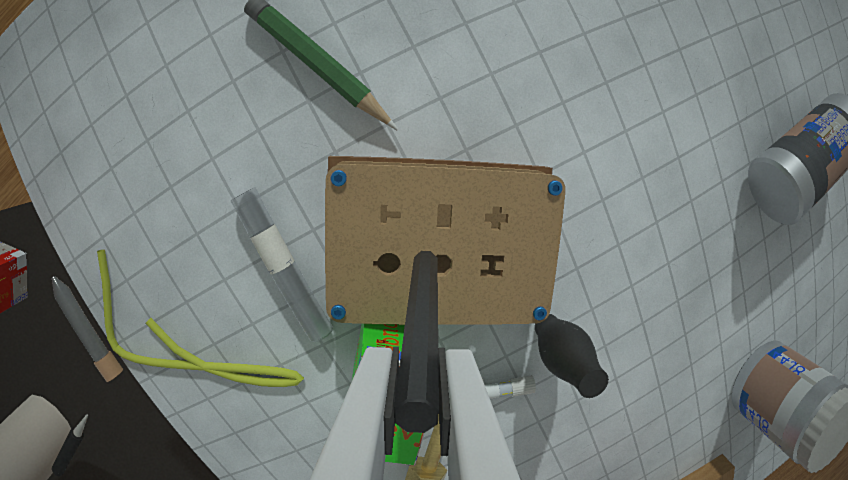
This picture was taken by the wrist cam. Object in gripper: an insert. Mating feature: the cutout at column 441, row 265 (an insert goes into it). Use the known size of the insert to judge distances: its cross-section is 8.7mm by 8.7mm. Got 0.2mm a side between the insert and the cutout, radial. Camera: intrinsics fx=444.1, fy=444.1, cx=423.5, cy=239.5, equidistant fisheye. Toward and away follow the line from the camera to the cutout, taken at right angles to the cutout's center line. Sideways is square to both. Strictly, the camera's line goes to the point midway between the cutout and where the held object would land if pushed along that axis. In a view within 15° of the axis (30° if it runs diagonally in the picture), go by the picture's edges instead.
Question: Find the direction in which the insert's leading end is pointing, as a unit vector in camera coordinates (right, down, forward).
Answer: [0.02, -0.30, 0.95]

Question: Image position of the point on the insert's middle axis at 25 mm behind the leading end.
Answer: (423, 288)

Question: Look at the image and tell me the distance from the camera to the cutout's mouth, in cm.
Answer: 18.9 cm

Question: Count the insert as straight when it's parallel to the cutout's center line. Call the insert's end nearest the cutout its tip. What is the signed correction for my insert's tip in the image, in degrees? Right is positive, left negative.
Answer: -7.4°

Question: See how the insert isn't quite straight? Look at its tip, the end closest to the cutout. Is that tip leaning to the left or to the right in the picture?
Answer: Right

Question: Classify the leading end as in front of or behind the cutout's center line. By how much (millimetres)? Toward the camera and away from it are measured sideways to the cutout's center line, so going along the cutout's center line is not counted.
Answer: 10.8 mm in front

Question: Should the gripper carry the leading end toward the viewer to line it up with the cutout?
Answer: No

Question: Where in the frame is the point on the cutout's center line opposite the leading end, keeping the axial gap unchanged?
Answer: (448, 281)

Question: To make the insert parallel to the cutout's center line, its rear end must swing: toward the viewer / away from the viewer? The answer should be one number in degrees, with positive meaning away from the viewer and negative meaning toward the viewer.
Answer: -0.8

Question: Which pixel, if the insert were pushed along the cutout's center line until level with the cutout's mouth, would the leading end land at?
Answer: (420, 247)

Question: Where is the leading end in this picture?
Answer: (425, 261)

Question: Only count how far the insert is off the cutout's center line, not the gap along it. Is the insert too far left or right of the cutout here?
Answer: left

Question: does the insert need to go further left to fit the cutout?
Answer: no

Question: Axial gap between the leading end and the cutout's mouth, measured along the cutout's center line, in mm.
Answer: 20.9 mm
